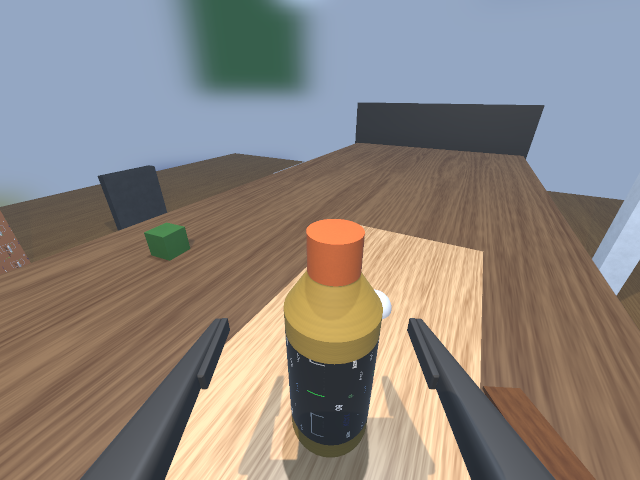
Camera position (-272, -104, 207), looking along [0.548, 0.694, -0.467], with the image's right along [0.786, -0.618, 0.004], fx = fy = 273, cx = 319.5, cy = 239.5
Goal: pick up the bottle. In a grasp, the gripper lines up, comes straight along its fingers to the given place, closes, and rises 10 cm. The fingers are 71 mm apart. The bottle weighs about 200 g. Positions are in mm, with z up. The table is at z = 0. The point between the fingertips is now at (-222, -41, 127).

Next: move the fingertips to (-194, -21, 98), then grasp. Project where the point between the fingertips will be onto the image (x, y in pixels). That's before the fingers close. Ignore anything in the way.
(337, 317)

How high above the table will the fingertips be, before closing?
98 mm

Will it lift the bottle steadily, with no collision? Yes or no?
Yes
